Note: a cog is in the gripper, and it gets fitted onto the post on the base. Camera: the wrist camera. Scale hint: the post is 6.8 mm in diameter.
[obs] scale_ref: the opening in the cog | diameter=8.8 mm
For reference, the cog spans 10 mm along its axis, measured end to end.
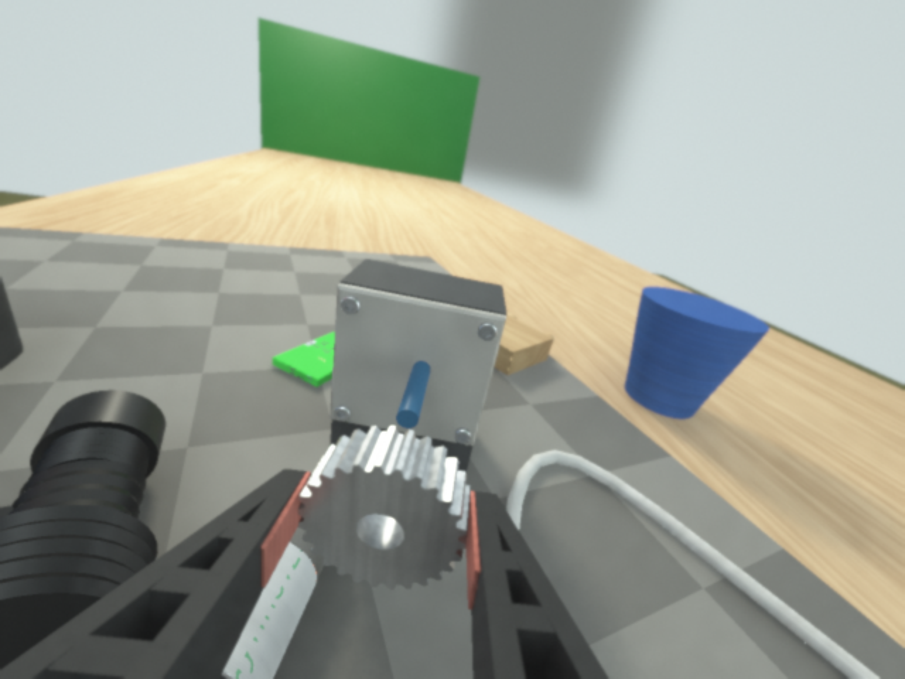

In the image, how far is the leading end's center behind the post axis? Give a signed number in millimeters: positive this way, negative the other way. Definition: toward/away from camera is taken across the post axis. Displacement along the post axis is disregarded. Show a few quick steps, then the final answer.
Leading end at (393, 489), post at (407, 419)
Gap along the axis ≈ 35.2 mm
Pushed straight on, it lands at (419, 394)
Its miss has a component of 26.7 px toward the viewer
Scale that way ≈ 2.85 px/mm
Offset = 26.7 / 2.85 = 9.4 mm
So: -9.4

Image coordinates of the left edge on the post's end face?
(396, 416)

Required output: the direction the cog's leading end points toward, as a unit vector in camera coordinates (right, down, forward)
[0.10, -0.40, 0.91]

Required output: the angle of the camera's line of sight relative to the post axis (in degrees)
38 degrees

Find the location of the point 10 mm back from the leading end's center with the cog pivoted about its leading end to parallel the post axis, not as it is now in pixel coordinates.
(382, 531)

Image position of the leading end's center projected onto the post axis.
(378, 518)
